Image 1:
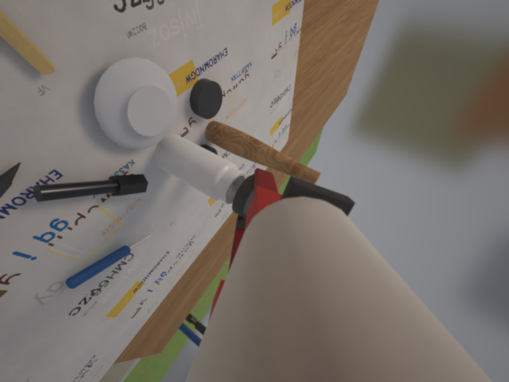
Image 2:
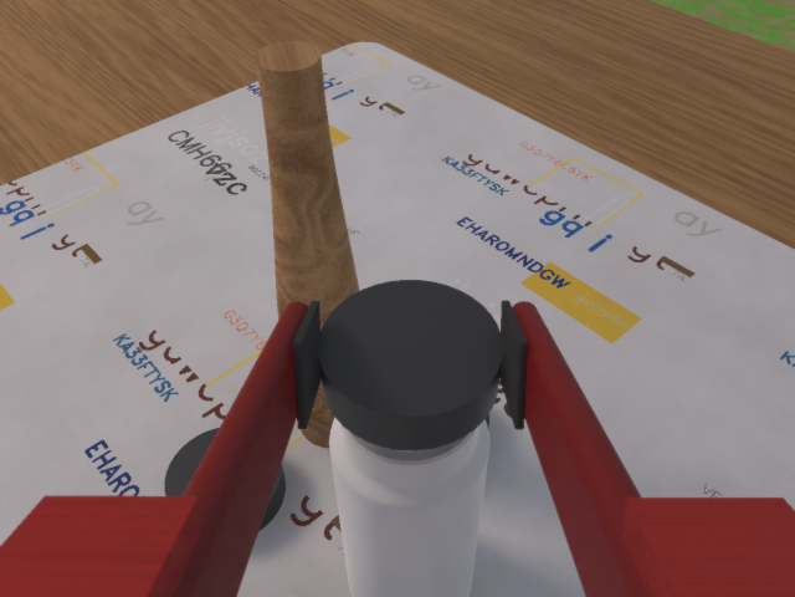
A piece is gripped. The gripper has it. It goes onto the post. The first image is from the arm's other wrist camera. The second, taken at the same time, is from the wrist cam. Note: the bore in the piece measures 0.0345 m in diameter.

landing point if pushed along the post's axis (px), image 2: (410, 403)
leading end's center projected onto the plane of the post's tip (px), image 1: (236, 189)
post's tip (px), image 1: (236, 188)
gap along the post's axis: 9.6 mm
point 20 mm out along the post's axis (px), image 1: (254, 198)
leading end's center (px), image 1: (244, 193)
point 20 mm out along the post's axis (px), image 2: (409, 344)
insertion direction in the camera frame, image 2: [0.01, 0.71, 0.70]
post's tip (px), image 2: (409, 401)
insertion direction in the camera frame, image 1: [-0.83, -0.45, 0.33]

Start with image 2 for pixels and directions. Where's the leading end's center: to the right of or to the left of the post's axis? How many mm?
0.2 mm right

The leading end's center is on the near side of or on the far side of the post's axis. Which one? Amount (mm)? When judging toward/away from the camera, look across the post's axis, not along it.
0.5 mm to the near side
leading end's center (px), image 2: (410, 377)
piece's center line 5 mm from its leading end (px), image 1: (249, 196)
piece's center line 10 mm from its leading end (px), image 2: (410, 347)
